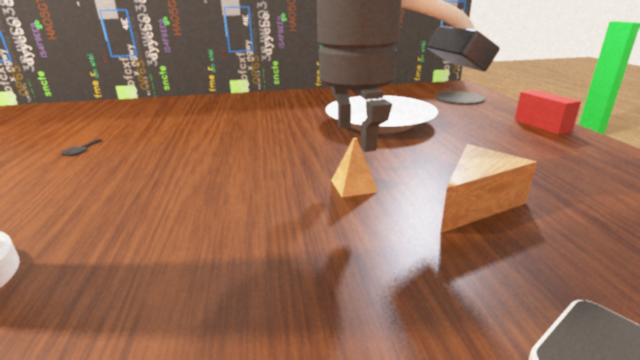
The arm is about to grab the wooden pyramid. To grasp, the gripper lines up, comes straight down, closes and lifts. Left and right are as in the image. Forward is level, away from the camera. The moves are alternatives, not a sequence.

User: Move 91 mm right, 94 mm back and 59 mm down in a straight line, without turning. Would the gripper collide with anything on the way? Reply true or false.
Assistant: true

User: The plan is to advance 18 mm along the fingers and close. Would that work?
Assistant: Yes.

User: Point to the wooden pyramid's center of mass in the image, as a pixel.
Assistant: (354, 173)
